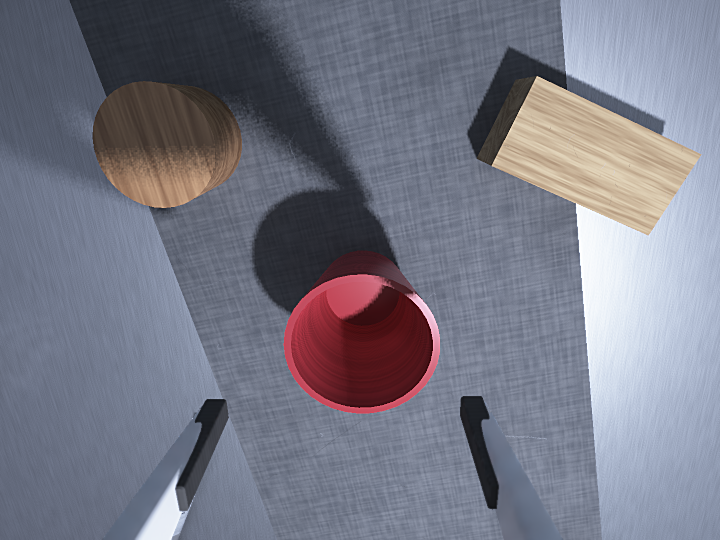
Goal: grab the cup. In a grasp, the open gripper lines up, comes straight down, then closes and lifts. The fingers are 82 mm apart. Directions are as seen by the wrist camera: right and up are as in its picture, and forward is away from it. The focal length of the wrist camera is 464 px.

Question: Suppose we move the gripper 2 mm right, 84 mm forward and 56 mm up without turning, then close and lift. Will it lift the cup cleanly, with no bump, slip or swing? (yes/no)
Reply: no

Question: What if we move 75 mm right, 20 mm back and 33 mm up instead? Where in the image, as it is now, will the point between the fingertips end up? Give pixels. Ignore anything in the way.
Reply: [583, 321]

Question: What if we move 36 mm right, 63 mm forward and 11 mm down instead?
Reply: [421, 391]

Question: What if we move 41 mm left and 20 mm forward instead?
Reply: [242, 392]
